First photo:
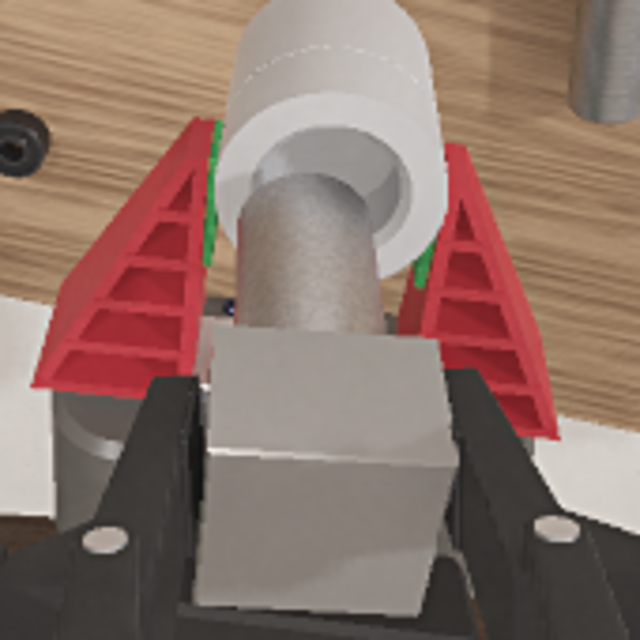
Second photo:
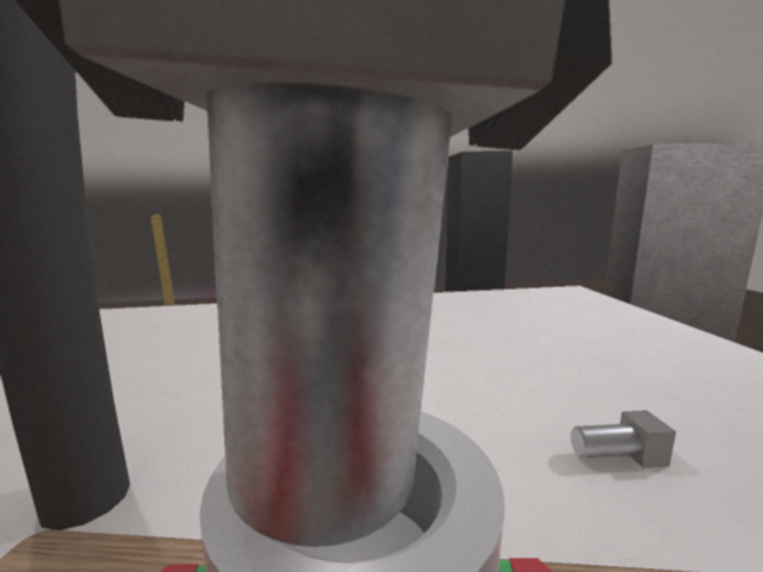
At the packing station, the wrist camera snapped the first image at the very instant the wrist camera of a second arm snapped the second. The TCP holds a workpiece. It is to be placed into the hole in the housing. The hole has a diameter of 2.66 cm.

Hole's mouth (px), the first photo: [330, 195]
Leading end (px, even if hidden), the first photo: [304, 221]
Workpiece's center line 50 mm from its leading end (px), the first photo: [313, 420]
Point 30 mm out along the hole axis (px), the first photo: [330, 296]
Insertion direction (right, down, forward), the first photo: [0.04, -0.53, 0.85]
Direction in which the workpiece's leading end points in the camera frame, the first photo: [-0.01, -0.56, 0.83]
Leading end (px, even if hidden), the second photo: [322, 478]
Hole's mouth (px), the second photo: [355, 473]
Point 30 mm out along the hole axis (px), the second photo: [354, 283]
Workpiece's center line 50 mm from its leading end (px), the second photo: [334, 86]
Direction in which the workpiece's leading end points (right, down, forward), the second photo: [-0.06, 0.96, 0.28]
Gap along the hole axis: 3 mm
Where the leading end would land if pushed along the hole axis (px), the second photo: [323, 495]
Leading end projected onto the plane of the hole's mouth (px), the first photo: [304, 213]
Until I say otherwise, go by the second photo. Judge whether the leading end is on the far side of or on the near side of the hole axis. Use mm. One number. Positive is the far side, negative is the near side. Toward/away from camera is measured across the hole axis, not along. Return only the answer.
-4
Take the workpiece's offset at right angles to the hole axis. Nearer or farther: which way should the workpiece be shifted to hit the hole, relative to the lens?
Farther
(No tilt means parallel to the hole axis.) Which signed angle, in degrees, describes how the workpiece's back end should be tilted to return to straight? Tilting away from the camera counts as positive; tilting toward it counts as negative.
+2°
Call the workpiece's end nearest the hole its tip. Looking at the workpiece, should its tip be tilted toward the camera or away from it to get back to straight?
toward
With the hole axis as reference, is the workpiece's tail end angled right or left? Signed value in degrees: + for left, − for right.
-3
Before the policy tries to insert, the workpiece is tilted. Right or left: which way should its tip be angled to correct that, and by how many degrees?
Right, 3 degrees
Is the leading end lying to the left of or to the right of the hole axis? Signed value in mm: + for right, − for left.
-5
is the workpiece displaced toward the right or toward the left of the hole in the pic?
toward the left
